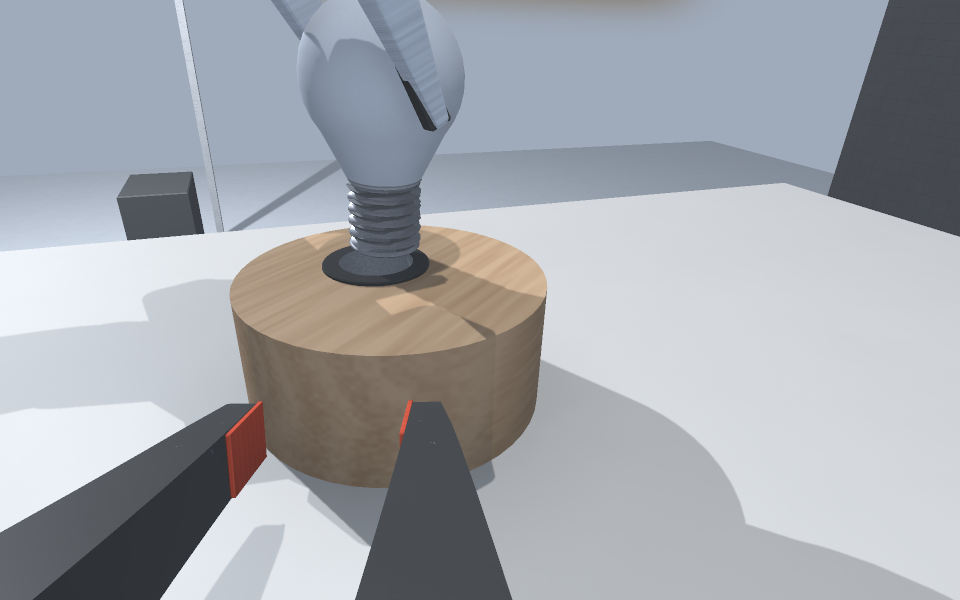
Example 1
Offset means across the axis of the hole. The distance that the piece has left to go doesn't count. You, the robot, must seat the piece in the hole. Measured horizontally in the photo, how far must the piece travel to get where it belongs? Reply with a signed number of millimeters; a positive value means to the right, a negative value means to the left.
-3.5 mm

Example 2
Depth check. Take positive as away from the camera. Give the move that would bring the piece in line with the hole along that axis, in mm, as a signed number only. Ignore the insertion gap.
-3.3

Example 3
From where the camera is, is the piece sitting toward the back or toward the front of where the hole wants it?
back

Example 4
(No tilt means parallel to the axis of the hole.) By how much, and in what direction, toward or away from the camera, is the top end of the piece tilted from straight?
3.0° toward the camera
